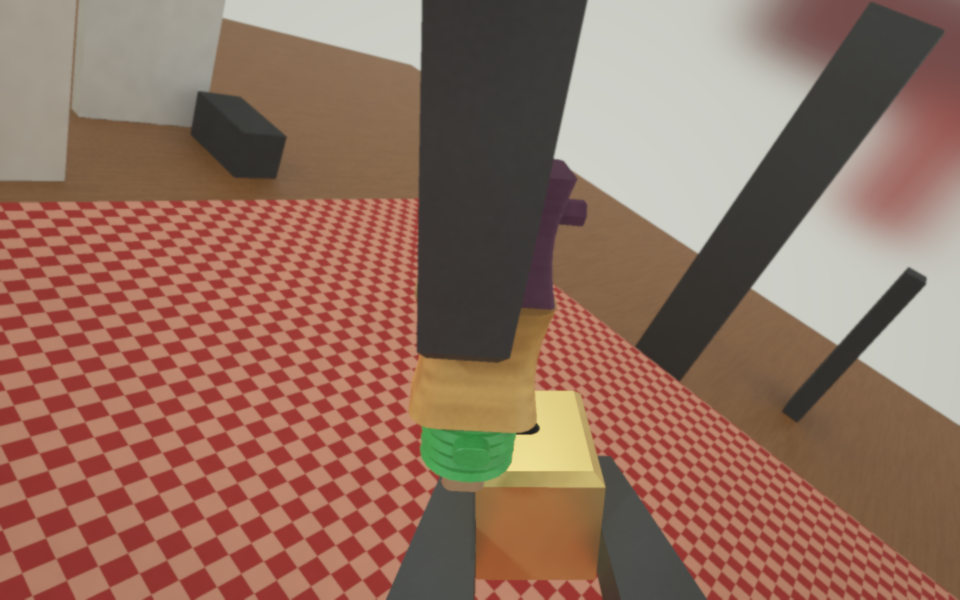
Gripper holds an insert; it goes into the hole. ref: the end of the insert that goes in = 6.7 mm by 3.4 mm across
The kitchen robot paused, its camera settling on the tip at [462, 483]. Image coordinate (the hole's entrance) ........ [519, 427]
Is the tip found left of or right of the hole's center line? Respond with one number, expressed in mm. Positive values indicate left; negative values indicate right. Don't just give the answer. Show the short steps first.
Tip at [462, 483], hole at [519, 427]
Gap along the axis ≈ 9.2 mm
Pushed straight in, it lands at [463, 528]
Its miss has a component of 54.1 px left
Scale that way ≈ 5.38 px/mm
Offset = 54.1 / 5.38 = 10.1 mm
Answer: 10.1
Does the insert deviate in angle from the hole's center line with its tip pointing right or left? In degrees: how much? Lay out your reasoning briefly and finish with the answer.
Tip at [462, 483]
20 mm back along its center line: [475, 377]
If it were straight, that would be at [460, 373]
The difference has a component of 14.4 px right
At about 7.01 px/mm, that's 14.4 / 7.01 = 2.1 mm
Its rear end leans asin(2.1 / 20) = 6° that way, so its tip points left
Answer: 6° left
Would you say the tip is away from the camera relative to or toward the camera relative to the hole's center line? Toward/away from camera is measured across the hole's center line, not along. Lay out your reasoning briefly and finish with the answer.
Tip at [462, 483], hole at [519, 427]
Gap along the axis ≈ 9.2 mm
Pushed straight in, it lands at [463, 528]
Its miss has a component of 100.3 px toward the camera
Scale that way ≈ 3.59 px/mm
Offset = 100.3 / 3.59 = 27.9 mm
Answer: Toward
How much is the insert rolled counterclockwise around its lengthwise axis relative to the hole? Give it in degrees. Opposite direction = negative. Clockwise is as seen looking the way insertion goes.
3
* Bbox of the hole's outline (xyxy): [501, 421, 538, 433]
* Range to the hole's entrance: 12.2 cm
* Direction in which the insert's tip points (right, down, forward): [-0.11, 0.89, 0.44]
